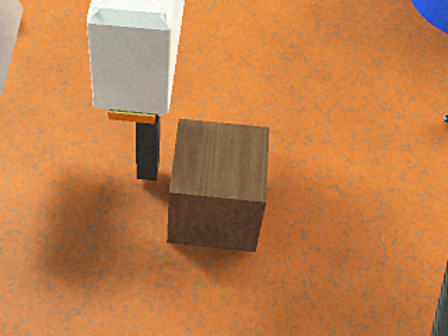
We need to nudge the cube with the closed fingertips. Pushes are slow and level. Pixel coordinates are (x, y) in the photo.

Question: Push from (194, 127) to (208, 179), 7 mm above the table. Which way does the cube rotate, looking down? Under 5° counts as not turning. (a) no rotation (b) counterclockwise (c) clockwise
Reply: a
